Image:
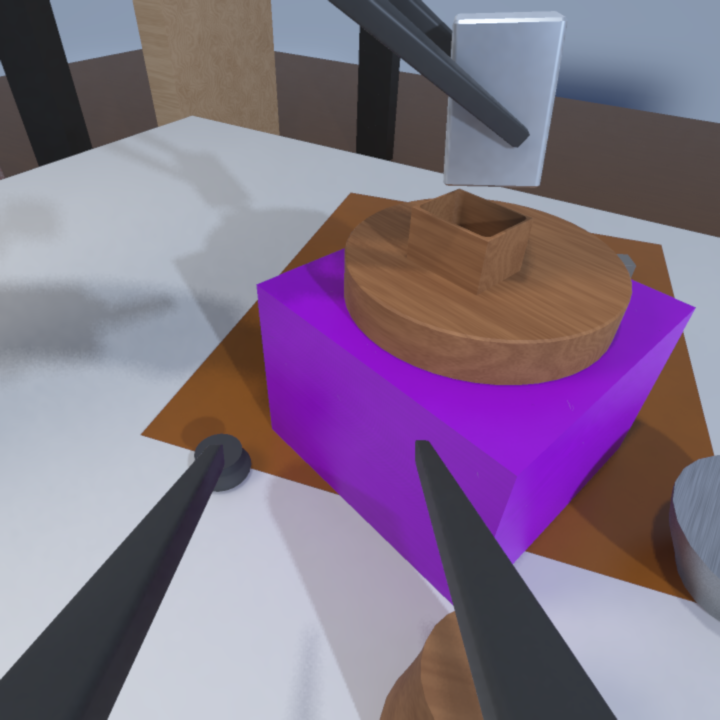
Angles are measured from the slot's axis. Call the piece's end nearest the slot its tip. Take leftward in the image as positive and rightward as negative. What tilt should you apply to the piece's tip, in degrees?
5°
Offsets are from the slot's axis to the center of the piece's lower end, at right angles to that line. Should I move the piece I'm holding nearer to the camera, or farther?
I should move it farther.
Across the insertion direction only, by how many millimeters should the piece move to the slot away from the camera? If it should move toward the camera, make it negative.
+8 mm
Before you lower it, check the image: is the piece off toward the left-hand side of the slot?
No
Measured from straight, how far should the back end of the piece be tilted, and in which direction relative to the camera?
2°, toward the camera
